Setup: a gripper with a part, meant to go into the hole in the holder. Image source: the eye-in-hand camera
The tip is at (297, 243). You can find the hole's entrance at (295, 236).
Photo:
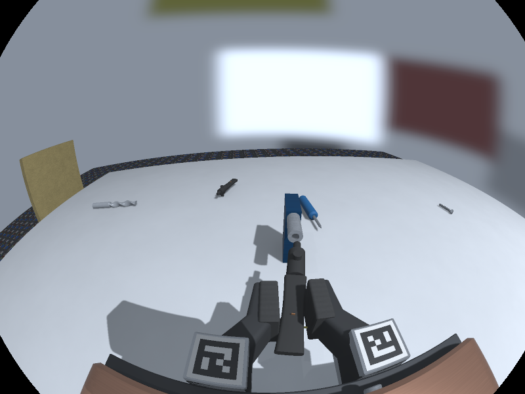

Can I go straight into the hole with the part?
No. Swing the part's rear end 6° to the right, pivoting on its tip. Move the part 1 mm to the left and 3 mm away from the viewer. Then guide it straight in.
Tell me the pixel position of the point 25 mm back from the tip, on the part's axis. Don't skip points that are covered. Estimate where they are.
(295, 277)
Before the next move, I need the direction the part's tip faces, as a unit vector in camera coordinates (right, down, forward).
[0.15, -0.45, 0.88]
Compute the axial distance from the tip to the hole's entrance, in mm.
11 mm
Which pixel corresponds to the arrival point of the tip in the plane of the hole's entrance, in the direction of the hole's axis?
(295, 233)
